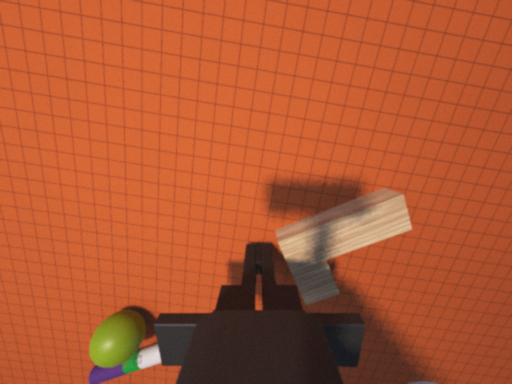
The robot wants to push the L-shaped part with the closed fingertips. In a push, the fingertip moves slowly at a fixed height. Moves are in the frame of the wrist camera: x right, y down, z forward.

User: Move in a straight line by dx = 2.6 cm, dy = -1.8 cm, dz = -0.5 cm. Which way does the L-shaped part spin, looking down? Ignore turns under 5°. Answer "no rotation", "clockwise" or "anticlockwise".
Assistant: clockwise
